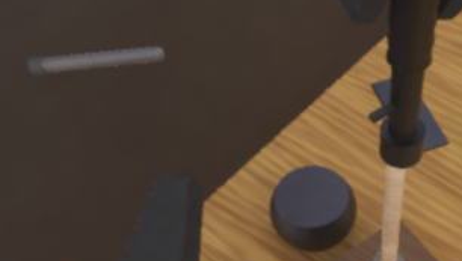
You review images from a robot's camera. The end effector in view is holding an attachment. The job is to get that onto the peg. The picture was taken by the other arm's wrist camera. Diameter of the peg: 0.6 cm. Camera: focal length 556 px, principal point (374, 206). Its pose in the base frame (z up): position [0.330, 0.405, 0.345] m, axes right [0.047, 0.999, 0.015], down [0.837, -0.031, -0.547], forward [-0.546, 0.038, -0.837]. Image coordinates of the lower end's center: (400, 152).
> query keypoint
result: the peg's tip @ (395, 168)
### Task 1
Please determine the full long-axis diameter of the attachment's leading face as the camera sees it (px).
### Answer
44 px
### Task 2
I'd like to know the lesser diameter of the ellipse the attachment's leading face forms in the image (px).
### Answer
34 px
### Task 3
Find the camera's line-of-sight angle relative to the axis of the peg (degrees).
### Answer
37 degrees
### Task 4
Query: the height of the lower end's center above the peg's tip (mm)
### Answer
10 mm
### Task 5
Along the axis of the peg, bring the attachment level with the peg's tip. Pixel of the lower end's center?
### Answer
(399, 172)
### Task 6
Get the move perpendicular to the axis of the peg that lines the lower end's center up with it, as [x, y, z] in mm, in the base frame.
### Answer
[-1.6, -1.0, 0.0]
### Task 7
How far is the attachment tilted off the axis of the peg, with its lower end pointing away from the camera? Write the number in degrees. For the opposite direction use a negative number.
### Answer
0
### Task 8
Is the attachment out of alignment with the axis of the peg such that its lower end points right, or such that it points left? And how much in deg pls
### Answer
0 degrees
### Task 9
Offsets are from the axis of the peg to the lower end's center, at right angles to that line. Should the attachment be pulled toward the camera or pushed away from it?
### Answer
pushed
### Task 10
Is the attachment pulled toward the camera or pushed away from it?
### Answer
pulled
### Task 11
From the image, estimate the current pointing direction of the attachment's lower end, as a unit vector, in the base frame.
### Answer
[0.00, 0.00, -1.00]
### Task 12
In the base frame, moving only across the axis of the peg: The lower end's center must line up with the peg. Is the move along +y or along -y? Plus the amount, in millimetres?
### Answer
-y, 1 mm
